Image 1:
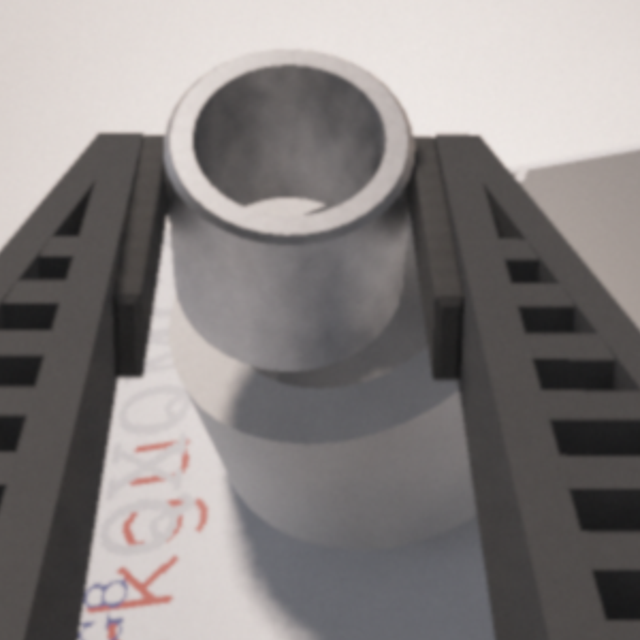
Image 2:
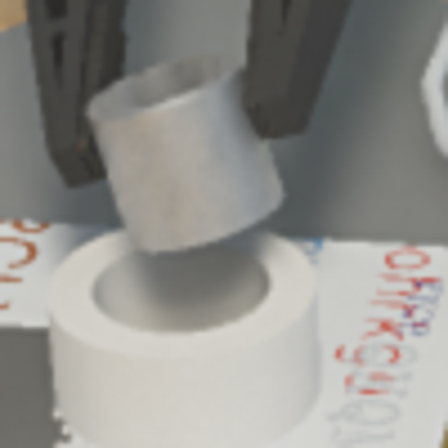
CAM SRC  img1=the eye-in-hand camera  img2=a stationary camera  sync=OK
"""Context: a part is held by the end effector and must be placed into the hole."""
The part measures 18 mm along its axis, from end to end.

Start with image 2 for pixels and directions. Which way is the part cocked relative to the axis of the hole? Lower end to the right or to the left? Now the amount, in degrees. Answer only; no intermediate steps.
Right, 14 degrees

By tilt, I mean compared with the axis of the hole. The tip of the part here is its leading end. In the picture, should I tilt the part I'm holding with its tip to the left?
Yes

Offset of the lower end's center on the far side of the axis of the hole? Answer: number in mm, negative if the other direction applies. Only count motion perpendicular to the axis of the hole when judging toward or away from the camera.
3.4

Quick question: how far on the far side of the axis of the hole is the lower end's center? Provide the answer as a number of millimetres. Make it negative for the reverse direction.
3.4

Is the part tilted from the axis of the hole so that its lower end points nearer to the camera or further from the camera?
Nearer
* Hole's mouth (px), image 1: (344, 288)
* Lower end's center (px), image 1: (288, 270)
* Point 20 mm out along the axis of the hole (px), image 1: (282, 131)
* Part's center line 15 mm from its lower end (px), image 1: (289, 163)
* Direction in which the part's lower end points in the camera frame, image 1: [0.00, 0.72, 0.69]
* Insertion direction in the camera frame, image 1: [0.29, 0.79, 0.55]
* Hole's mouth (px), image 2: (181, 286)
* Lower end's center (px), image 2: (207, 218)
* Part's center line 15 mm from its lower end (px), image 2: (170, 108)
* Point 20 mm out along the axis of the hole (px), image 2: (171, 146)
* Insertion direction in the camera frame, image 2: [0.04, 0.84, 0.54]
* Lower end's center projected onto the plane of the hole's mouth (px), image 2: (210, 271)
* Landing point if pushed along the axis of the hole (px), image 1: (312, 328)
